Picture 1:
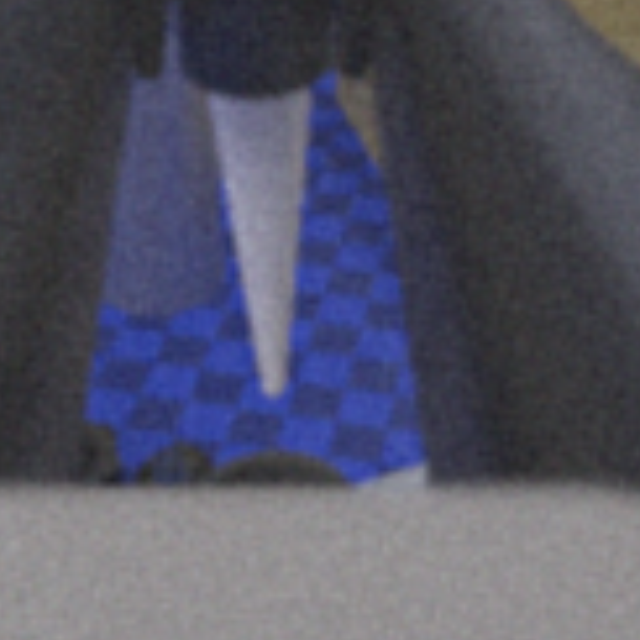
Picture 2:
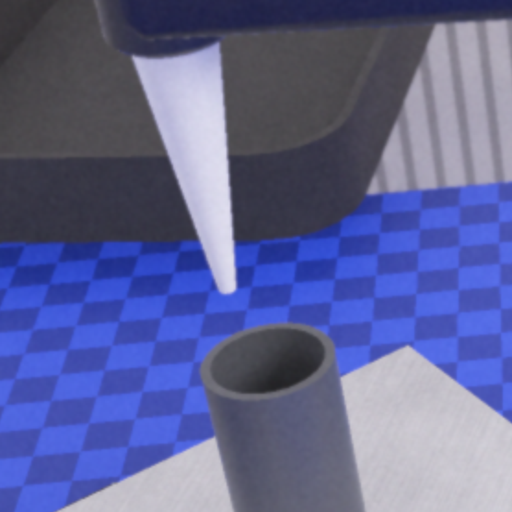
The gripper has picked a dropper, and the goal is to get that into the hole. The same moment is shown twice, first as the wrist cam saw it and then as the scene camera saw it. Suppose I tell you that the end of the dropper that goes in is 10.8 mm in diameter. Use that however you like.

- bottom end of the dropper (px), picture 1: (274, 388)
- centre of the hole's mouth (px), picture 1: (275, 509)
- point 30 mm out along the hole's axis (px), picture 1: (270, 257)
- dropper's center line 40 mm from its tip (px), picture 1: (257, 41)
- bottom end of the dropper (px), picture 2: (227, 288)
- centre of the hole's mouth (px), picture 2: (268, 360)
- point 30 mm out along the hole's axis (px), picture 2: (226, 167)
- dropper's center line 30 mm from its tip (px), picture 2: (183, 86)
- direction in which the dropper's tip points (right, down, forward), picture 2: [0.03, 0.82, 0.57]
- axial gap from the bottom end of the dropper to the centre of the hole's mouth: 12.3 mm
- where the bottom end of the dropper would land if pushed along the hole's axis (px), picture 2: (244, 365)
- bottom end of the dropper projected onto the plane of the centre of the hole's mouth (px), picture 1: (276, 488)

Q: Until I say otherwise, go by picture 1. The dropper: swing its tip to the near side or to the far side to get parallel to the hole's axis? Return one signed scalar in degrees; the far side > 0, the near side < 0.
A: 0

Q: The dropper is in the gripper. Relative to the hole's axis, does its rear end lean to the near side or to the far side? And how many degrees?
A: 0 degrees

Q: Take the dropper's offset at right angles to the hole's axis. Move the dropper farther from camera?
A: No

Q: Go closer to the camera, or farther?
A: Closer.
